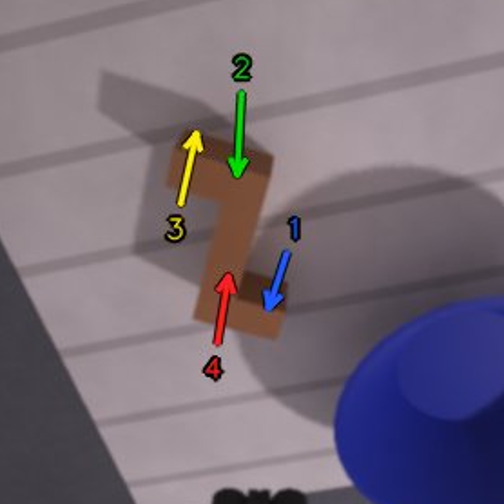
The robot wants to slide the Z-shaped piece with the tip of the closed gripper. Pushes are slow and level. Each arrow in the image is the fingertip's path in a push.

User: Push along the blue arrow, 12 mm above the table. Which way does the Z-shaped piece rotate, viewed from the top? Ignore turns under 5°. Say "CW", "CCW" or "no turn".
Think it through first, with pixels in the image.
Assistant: The push goes from (286, 253) to (268, 308).
In the image, it goes mostly down.
The center of mass is at (232, 238).
The push's line passes right of the center of mass.
Pushing down, right of the center of mass, turns it clockwise.
Answer: CW
